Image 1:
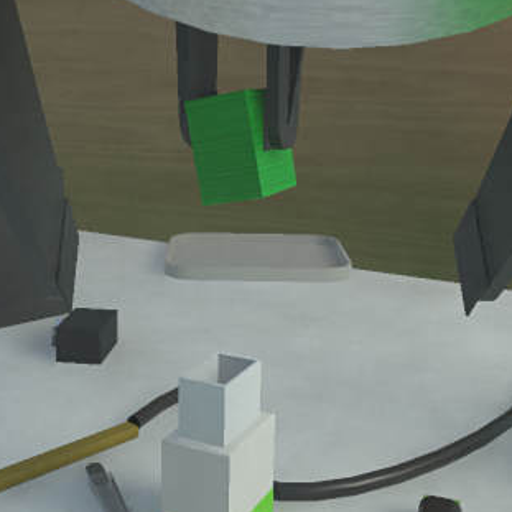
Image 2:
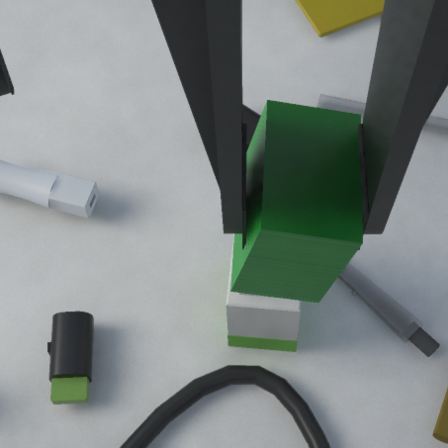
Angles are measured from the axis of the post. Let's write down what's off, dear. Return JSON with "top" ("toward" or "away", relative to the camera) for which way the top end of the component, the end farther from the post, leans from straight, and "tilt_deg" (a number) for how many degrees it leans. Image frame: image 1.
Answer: {"top": "away", "tilt_deg": 5}

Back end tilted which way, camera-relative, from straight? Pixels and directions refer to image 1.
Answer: Away from the camera.

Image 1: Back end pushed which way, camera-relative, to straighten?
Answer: Toward the camera.

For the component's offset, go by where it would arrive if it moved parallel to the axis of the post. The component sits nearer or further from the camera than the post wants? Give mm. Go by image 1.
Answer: Further, 26.5 mm.

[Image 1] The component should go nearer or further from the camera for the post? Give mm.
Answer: Nearer, 26.5 mm.

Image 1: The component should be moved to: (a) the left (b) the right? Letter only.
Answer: a

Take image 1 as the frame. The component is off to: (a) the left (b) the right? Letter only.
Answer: b

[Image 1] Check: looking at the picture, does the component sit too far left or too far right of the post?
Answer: Too far right

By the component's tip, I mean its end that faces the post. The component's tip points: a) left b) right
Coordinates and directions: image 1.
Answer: b

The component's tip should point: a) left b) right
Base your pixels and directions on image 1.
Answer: a
